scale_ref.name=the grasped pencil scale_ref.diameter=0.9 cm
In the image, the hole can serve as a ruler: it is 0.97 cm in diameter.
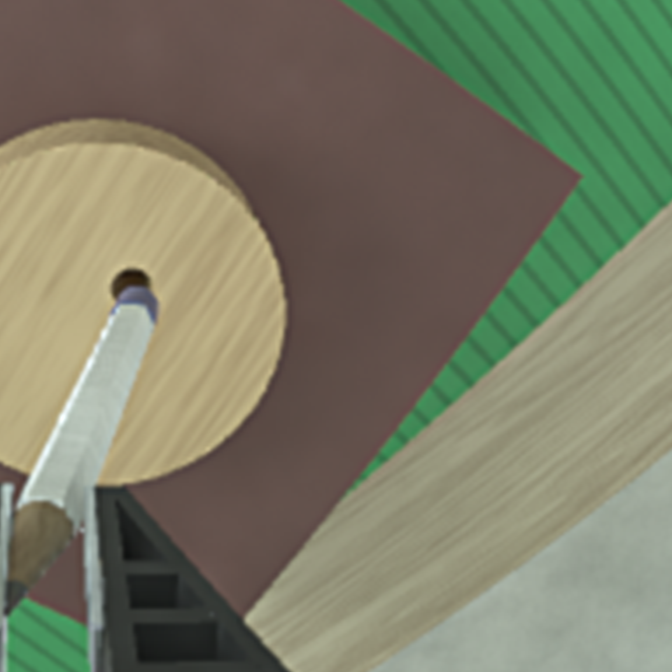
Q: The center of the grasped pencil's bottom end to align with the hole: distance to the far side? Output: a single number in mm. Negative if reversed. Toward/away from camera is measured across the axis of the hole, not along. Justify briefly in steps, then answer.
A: Leading end at (138, 306), hole at (132, 288)
Gap along the axis ≈ 21.4 mm
Pushed straight in, it lands at (132, 268)
Its miss has a component of 19.0 px to the near side
Scale that way ≈ 4.18 px/mm
Offset = 19.0 / 4.18 = 4.5 mm
Final answer: 4.5
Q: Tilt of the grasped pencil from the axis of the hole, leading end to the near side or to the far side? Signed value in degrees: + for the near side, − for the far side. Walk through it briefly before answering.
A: Leading end at (138, 306)
50 mm back along its center line: (99, 397)
If it were straight, that would be at (159, 425)
The difference has a component of 33.6 px to the near side
At about 5.4 px/mm, that's 33.6 / 5.4 = 6.2 mm
Its rear end leans asin(6.2 / 50) = 7° that way, so its leading end points to the far side
Final answer: -7
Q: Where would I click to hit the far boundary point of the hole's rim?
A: (135, 307)
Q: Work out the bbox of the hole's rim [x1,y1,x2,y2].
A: [110, 267, 153, 307]
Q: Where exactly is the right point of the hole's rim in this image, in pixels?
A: (153, 284)
